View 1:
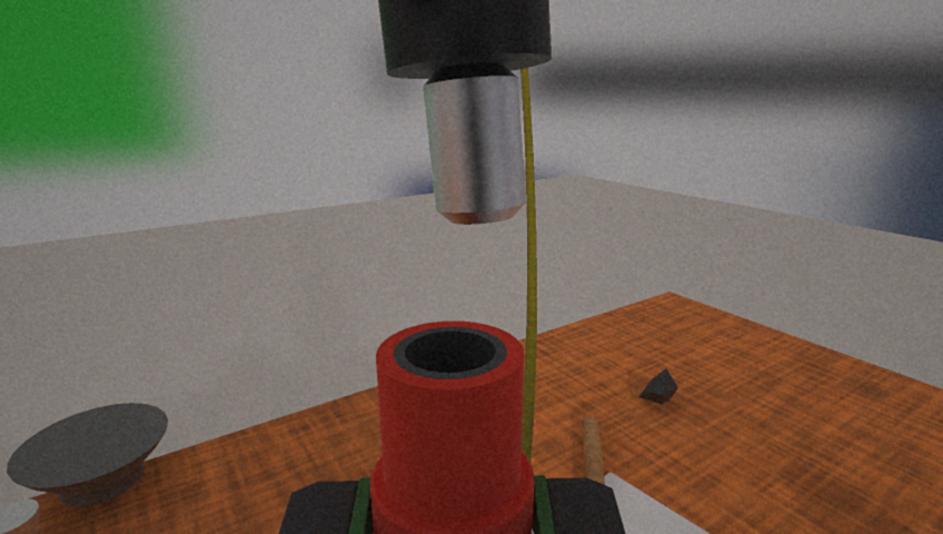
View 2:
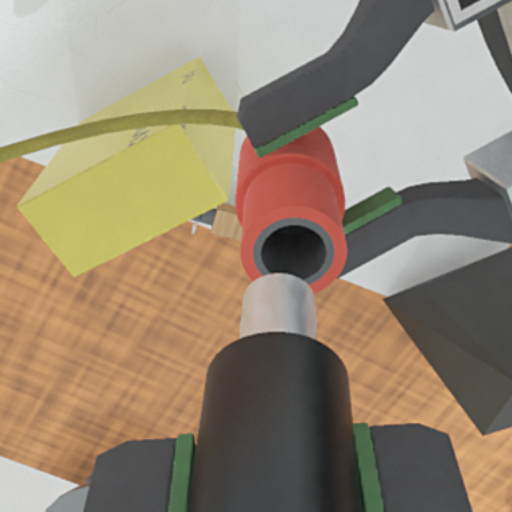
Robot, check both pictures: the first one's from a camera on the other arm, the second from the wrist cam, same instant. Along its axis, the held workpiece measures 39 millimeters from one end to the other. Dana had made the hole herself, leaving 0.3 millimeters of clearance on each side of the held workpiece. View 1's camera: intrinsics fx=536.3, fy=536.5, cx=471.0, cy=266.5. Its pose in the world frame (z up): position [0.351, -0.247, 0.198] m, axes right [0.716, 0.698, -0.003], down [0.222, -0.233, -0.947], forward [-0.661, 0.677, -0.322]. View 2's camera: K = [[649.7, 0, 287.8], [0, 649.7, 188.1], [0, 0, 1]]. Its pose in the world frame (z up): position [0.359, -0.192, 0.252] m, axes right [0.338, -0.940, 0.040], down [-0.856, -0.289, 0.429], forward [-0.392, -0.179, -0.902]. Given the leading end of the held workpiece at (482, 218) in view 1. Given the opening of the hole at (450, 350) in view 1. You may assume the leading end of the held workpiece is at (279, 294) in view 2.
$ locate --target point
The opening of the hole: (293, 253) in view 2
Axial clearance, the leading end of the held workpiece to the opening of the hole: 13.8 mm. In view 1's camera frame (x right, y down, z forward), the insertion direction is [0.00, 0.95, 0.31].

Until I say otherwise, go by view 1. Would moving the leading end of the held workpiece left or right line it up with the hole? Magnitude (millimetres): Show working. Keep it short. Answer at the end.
Tip at (482, 218), hole at (450, 350)
Gap along the axis ≈ 13.8 mm
Pushed straight in, it lands at (481, 346)
Its miss has a component of 31.4 px right
Scale that way ≈ 9.53 px/mm
Offset = 31.4 / 9.53 = 3.3 mm
So: 3.3 mm left

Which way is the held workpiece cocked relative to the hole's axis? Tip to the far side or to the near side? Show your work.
If it were straight, the held workpiece would be seen about 77° from end-on
It's seen about 81° from end-on
Its back end leans 81 - 77 = 4° to the far side, so its tip points to the near side
So: Near side

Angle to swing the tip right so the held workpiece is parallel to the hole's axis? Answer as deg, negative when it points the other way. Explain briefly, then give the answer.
Tip at (482, 218)
10 mm back along its center line: (473, 112)
If it were straight, that would be at (482, 112)
The difference has a component of 9.1 px left
At about 10.78 px/mm, that's 9.1 / 10.78 = 0.8 mm
Its back end leans asin(0.8 / 10) = 5° that way, so its tip points right
So: -5

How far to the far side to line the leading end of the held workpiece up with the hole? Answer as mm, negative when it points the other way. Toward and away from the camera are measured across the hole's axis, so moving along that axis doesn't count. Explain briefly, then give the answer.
View 1: tip at (482, 218), hole at (450, 350)
View 2: tip at (279, 294), hole at (293, 253)
Let g be the gap along the axis, d the offset away from view 1's camera, and s the offset to the right in view 1
s ≈ 3.3 mm
In view 1 it looks 12.7 mm out along the axis: 0.89 g + 0.45 d - 0.01 s = 12.7
In view 2 it looks -2.1 mm across the axis (right is positive): -0.93 d - 0.37 s = -2.1
Solving: g = 13.8 mm, d = 0.9 mm
So: -0.9
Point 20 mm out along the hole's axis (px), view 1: (446, 155)
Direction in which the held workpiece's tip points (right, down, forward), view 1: [0.09, 0.97, 0.24]
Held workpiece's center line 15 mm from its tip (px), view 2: (277, 391)
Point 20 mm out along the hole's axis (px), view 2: (300, 343)
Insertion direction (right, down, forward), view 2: [-0.03, -0.43, 0.90]
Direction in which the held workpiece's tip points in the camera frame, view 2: [0.00, -0.53, 0.85]
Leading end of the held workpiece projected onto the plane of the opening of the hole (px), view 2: (277, 238)

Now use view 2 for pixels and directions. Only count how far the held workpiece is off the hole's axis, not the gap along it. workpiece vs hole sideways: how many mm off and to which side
2.2 mm, left

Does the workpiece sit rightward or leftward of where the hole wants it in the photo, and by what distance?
Leftward, 2.2 mm
